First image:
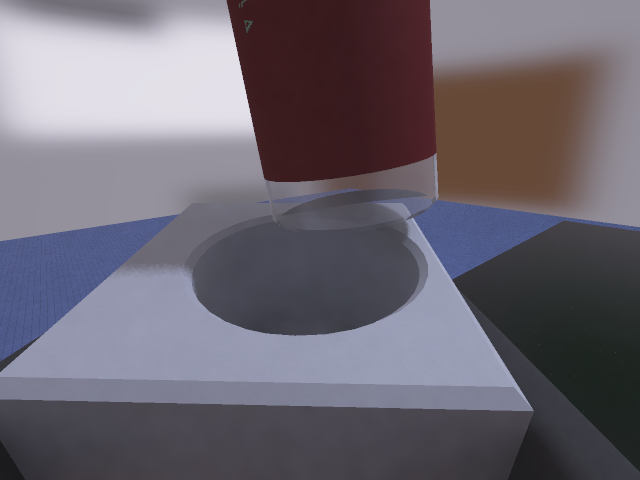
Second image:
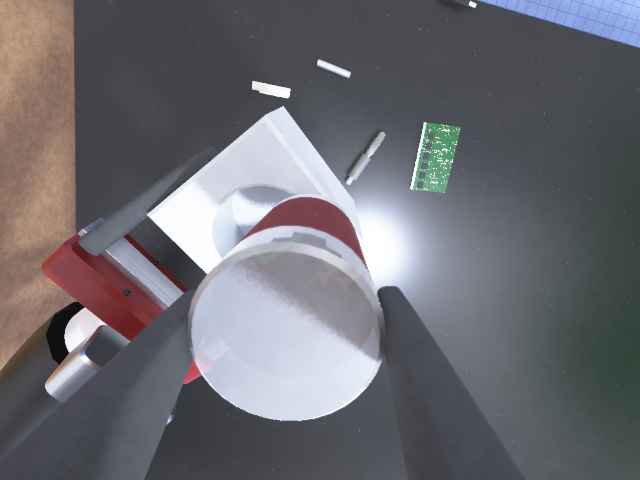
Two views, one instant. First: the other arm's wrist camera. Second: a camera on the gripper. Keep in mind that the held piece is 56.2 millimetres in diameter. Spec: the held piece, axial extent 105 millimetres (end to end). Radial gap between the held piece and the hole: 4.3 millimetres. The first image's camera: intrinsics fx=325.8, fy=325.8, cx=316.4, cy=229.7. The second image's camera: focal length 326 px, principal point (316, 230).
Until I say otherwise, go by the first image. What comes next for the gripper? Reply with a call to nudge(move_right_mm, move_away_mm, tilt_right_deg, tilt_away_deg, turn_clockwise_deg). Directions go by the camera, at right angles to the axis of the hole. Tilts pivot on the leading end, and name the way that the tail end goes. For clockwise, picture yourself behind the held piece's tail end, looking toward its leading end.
nudge(-14.9, -22.8, 9, -6, 0)
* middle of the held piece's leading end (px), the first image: (353, 207)
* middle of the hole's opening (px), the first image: (306, 253)
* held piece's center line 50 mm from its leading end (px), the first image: (332, 48)
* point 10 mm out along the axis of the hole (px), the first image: (305, 222)
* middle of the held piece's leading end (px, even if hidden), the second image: (308, 240)
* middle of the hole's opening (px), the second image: (264, 238)
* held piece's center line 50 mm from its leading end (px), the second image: (301, 270)
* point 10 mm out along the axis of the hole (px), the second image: (261, 245)
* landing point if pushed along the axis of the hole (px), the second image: (308, 236)
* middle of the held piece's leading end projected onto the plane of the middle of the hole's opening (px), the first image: (352, 223)
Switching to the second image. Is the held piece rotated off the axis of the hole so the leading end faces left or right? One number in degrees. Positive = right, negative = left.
3.4
